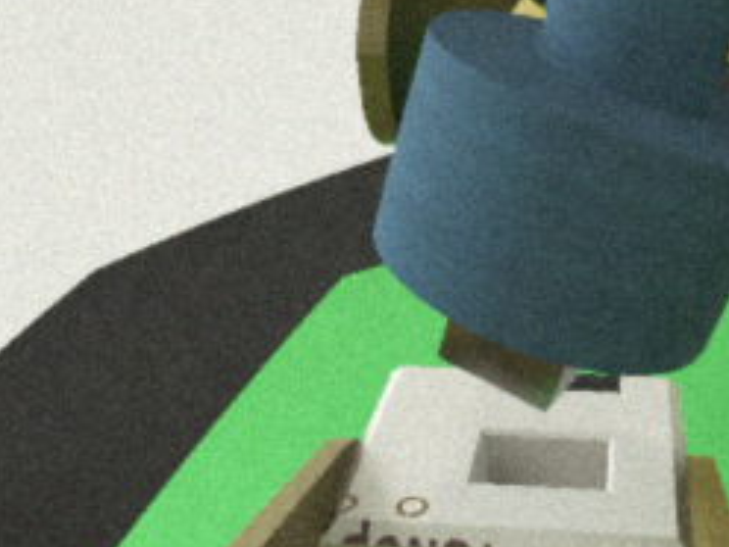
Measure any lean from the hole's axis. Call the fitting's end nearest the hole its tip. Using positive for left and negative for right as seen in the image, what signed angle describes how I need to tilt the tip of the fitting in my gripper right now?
-17°

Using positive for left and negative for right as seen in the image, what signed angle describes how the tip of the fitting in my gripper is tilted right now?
17°

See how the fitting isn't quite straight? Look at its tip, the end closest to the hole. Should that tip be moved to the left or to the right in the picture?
Right

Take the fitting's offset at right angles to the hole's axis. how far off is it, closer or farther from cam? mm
closer, 1.9 mm

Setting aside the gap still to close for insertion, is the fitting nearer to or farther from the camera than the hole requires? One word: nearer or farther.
nearer

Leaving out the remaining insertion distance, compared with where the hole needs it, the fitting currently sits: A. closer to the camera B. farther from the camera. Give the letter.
A

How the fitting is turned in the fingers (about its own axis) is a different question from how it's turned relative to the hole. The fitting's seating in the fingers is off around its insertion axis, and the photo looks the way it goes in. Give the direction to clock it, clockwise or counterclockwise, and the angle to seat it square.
counterclockwise, 15°

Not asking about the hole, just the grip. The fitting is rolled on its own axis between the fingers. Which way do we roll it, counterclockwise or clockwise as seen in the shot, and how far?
Counterclockwise, 15°

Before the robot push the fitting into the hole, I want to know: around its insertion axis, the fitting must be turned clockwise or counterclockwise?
Counterclockwise

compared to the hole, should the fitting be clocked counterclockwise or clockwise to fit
counterclockwise

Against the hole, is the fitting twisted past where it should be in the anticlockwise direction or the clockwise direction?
clockwise

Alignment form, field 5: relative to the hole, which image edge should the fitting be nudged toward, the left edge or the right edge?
Right edge

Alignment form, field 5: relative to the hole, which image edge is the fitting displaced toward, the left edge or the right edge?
Left edge

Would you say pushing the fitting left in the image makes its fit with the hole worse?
Yes

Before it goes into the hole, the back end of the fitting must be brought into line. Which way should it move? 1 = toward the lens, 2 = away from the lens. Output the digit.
2

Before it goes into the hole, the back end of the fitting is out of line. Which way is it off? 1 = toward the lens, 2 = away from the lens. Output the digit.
1
